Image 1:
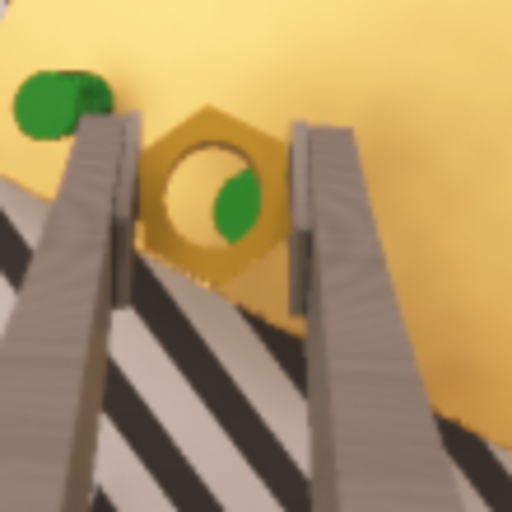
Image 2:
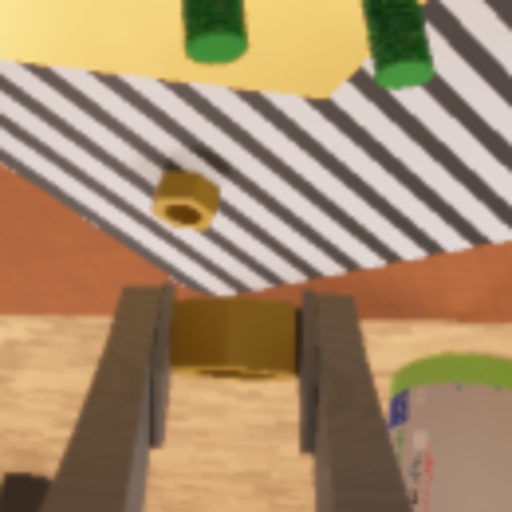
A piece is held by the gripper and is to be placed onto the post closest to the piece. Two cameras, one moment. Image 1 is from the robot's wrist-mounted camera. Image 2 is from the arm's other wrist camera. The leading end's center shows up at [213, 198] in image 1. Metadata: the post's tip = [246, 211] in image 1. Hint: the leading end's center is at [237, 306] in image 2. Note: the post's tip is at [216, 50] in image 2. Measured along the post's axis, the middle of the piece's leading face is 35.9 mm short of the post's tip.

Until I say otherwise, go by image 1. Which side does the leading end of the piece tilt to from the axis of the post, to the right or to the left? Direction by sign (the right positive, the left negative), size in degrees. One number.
-8
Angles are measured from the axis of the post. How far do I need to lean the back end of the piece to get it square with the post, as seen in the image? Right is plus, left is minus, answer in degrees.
-8°
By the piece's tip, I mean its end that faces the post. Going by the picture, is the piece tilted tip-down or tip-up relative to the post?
tip-down
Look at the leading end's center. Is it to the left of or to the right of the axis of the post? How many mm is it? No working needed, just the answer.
0 mm
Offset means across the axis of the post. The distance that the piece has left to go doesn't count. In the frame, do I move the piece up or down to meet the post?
down
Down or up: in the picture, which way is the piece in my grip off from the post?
up
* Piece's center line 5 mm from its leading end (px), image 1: [213, 195]
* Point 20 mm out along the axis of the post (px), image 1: [228, 228]
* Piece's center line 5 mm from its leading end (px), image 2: [236, 346]
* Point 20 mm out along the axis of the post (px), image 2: [228, 178]
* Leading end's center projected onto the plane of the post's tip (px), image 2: [216, 66]
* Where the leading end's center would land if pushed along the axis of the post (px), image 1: [248, 175]
